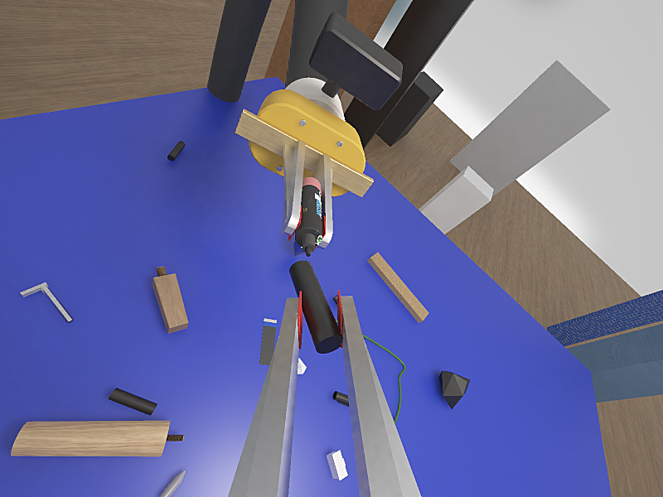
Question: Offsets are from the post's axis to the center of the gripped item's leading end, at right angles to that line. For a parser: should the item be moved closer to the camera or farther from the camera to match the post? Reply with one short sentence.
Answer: It should be moved farther from the camera.

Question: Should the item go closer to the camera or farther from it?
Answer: Farther

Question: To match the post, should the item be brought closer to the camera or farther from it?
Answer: Farther

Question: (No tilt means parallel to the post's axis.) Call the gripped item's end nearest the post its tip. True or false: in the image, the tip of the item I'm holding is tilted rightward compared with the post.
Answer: False

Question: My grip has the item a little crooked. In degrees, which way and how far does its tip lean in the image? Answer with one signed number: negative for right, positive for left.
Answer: 17°

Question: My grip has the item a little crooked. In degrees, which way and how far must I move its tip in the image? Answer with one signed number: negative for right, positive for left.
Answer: -17°

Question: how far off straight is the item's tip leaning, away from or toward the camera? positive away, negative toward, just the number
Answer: +2°

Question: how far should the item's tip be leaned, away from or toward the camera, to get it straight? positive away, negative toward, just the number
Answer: -2°

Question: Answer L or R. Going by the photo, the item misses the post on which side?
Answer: L
